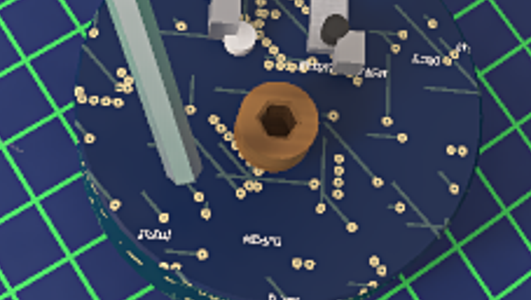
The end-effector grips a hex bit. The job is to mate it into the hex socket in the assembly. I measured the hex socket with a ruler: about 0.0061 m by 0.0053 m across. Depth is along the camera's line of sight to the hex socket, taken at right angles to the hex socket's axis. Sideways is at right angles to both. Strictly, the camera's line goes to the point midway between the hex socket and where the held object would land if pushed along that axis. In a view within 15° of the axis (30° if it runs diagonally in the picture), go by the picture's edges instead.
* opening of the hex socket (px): [278, 119]
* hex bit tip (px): [185, 173]
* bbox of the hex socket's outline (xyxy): [261, 103, 296, 136]
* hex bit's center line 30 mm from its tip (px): [133, 17]
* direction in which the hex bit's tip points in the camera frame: [0.30, 0.74, 0.60]
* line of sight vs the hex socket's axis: 20°
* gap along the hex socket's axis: 6 mm
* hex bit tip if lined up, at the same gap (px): [284, 107]
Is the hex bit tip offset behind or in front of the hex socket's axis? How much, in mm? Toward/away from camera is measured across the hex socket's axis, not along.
in front, 15 mm
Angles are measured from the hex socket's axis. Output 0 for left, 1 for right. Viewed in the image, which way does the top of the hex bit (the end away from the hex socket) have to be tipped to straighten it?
1
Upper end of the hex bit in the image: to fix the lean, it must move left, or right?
right
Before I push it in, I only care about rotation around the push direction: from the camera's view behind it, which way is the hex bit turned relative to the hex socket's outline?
Counterclockwise
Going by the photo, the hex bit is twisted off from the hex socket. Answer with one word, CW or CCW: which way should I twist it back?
CW
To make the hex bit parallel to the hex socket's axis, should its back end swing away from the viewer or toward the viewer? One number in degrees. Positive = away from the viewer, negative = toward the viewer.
-23
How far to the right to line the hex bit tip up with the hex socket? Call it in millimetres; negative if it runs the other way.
11
